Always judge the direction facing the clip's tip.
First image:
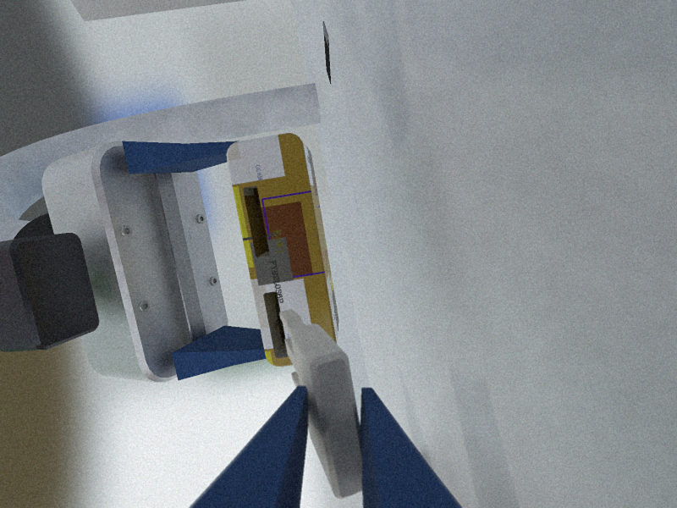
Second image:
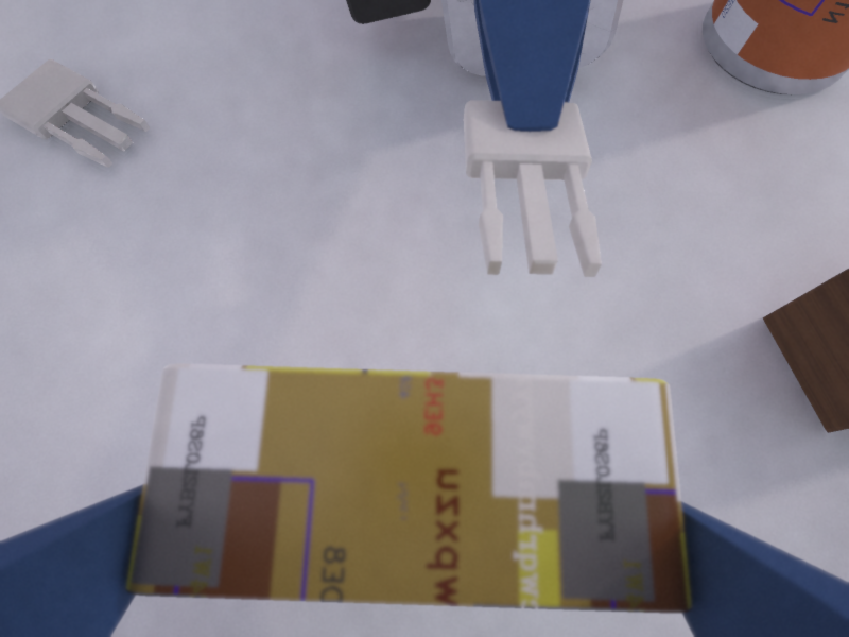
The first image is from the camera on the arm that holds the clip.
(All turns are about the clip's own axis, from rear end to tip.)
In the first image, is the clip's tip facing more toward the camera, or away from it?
Away
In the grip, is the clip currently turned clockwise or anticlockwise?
Clockwise
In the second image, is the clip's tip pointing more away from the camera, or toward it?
Toward
